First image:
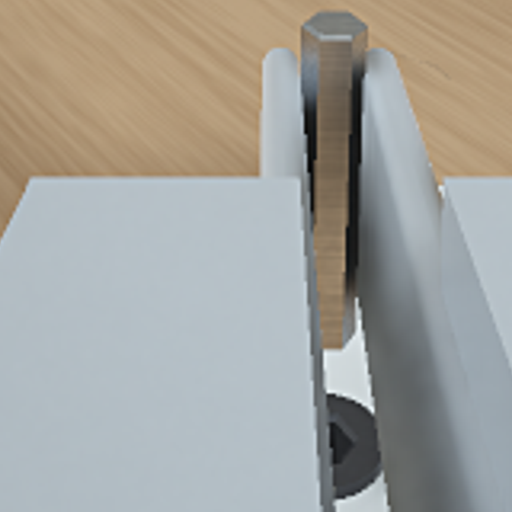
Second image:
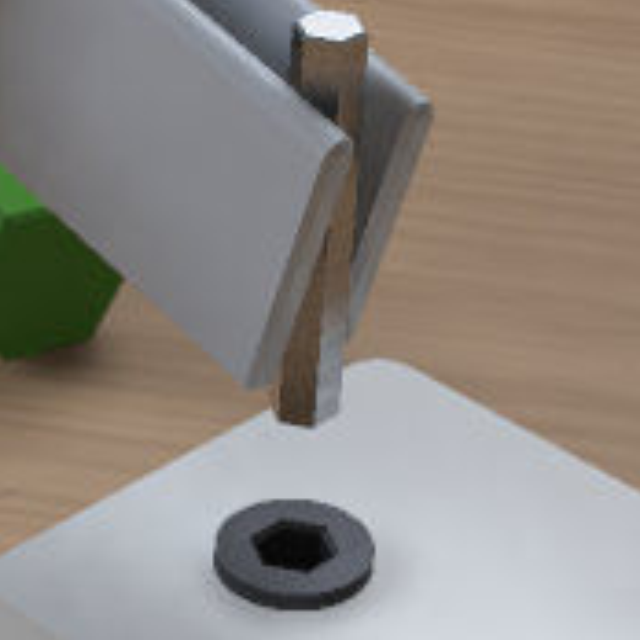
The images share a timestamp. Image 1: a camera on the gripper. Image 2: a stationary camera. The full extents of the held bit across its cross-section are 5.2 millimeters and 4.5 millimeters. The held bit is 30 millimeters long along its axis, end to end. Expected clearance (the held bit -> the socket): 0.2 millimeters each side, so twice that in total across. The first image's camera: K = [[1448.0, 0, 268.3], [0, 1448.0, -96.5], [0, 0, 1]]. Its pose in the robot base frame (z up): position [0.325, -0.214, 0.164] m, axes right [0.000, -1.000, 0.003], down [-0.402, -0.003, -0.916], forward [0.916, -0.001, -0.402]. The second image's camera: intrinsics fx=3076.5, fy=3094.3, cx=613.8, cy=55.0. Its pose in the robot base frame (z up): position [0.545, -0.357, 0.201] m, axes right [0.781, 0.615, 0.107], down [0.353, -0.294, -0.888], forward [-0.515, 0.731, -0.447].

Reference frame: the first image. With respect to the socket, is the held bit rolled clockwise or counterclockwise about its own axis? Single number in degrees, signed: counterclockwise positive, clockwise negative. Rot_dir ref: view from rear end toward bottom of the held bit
0
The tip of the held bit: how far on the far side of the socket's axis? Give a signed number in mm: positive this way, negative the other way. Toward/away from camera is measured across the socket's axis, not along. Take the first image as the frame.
0.0
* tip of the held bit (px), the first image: [325, 335]
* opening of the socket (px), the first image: [321, 438]
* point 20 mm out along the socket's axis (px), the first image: [325, 255]
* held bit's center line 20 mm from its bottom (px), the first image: [331, 137]
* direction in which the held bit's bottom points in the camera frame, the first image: [-0.01, 0.92, 0.40]
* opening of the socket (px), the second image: [294, 545]
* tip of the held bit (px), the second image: [303, 411]
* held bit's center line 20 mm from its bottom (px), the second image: [321, 163]
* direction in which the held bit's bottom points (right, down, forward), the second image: [-0.11, 0.89, 0.45]
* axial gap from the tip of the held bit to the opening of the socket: 11.6 mm
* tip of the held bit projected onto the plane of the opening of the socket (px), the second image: [293, 546]
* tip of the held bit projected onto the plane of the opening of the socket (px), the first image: [323, 438]
